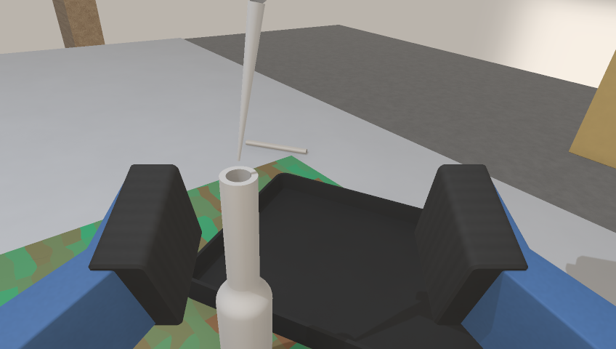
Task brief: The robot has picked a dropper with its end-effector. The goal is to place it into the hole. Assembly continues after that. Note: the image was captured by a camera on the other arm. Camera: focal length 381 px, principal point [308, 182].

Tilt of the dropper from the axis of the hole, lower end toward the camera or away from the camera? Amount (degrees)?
toward, 7 deg

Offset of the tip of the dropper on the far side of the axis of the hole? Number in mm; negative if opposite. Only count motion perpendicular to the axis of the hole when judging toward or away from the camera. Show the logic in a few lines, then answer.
Lower end at [238, 160], hole at [238, 175]
Gap along the axis ≈ 6.3 mm
Pushed straight in, it lands at [239, 175]
Its miss has a component of 0.2 px toward the camera
Scale that way ≈ 1.39 px/mm
Offset = 0.2 / 1.39 = 0.1 mm
So: -0.1

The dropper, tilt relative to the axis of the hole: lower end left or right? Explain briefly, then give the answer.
Lower end at [238, 160]
50 mm back along its center line: [255, 9]
If it were straight, that would be at [231, 8]
The difference has a component of 25.2 px right
At about 3.4 px/mm, that's 25.2 / 3.4 = 7.4 mm
Its tail end leans asin(7.4 / 50) = 9° that way, so its lower end points left
So: left
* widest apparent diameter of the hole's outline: 26 px
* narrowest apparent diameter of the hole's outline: 13 px
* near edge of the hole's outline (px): [238, 182]
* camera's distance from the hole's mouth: 14.2 cm
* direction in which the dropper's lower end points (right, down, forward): [-0.18, 0.91, 0.38]
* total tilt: 11 deg
